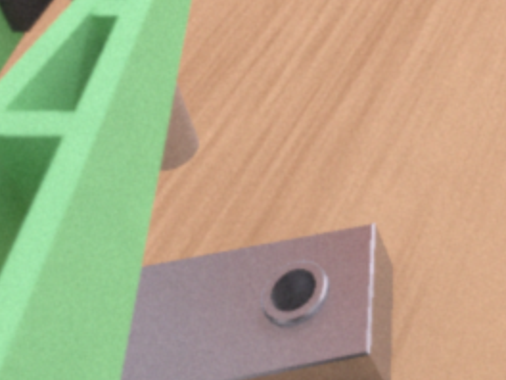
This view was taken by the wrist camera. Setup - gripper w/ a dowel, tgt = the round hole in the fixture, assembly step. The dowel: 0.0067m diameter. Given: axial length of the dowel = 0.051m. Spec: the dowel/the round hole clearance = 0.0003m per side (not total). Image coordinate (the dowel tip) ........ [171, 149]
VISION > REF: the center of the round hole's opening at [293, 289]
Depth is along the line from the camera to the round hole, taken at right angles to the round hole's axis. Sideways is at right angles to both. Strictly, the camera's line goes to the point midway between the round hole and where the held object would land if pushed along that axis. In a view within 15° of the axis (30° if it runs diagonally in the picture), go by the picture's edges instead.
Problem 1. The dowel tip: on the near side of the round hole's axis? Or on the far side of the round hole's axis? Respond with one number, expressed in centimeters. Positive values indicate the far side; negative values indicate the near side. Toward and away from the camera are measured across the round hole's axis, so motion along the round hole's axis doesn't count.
0.0
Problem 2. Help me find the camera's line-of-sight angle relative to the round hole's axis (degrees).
35 degrees
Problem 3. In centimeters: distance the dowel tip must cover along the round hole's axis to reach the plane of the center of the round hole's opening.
4.2 cm
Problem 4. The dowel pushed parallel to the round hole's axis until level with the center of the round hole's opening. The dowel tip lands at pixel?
[272, 308]
